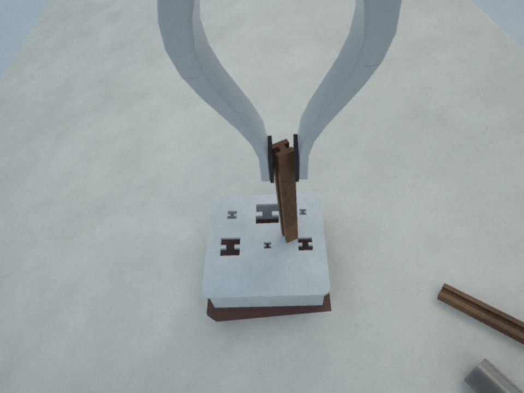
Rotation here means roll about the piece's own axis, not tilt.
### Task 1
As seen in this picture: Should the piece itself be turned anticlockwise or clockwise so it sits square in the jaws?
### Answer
clockwise
